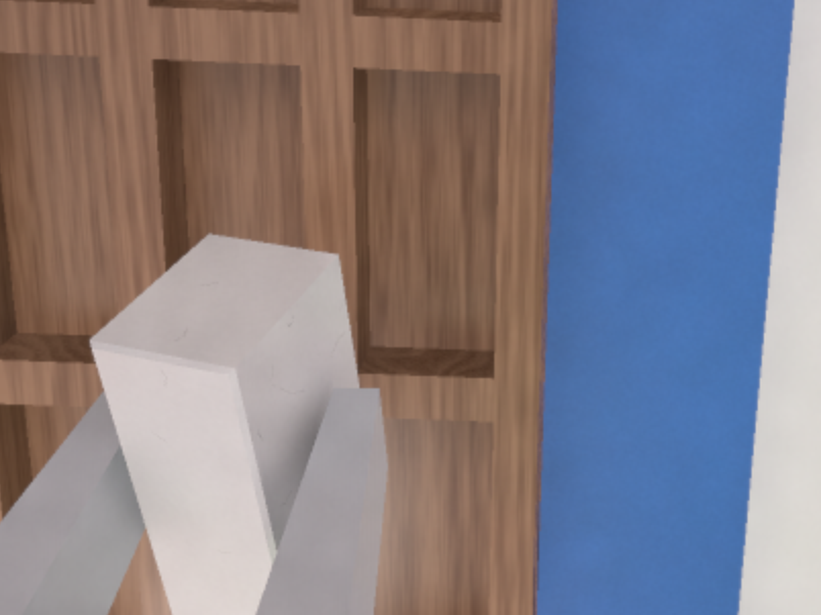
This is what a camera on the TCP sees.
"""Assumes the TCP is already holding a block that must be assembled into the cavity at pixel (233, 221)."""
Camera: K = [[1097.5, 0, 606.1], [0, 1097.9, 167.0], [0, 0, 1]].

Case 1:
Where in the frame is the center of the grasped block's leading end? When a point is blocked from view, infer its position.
(301, 380)

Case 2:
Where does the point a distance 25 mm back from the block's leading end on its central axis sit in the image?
(201, 504)

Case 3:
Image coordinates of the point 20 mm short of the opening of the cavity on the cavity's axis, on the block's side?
(188, 266)

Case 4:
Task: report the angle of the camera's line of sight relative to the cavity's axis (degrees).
25.5 deg

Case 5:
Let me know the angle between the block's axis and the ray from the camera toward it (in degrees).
50.7 deg

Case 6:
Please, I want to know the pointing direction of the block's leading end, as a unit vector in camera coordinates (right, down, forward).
[0.28, -0.47, 0.84]

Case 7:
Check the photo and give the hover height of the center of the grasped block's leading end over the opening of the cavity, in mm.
18.6 mm

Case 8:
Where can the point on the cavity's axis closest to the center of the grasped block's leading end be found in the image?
(192, 262)

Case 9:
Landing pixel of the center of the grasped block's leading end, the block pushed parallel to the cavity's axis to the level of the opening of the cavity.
(331, 329)

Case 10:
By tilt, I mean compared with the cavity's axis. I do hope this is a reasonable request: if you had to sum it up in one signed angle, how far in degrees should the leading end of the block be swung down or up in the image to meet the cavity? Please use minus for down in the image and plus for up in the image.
-13.1°

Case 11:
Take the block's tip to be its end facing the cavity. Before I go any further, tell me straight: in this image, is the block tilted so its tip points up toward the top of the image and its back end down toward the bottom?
Yes

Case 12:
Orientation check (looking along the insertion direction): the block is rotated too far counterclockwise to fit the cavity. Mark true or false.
True

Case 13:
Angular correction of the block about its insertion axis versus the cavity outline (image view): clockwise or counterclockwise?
clockwise

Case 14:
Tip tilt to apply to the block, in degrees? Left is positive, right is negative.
+16.9°

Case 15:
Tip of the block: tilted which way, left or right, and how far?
16.9° to the right

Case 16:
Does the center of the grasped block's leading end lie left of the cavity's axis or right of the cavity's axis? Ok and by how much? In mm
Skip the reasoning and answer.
Right, 14.2 mm

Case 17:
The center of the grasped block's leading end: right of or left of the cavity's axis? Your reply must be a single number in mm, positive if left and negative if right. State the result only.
-14.2

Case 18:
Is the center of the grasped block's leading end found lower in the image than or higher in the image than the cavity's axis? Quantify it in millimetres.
Lower, 18.4 mm
